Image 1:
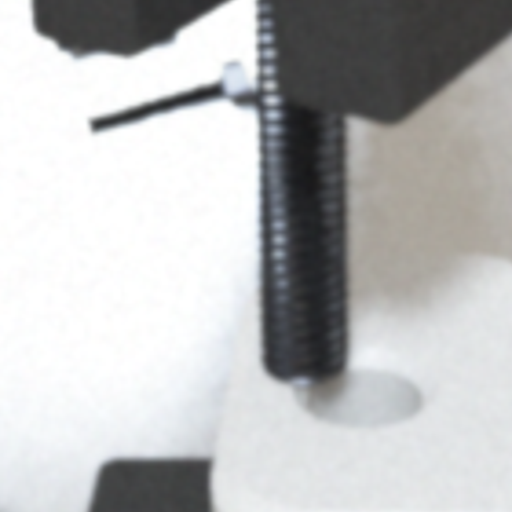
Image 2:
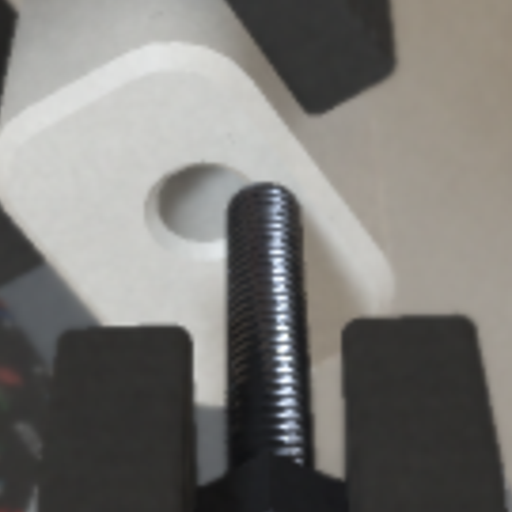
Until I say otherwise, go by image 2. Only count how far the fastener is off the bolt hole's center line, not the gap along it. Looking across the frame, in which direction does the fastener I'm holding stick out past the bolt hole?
To the right.
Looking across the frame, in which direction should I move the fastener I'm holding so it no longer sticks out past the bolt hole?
To the left.
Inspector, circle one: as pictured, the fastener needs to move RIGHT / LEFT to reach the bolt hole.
Left
